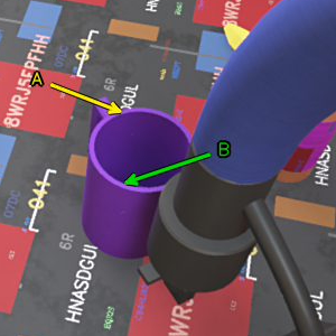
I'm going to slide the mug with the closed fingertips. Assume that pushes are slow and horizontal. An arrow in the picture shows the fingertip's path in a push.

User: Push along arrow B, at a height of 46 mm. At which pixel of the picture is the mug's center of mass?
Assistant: (129, 185)

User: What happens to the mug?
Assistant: It slides along with almost no turn.
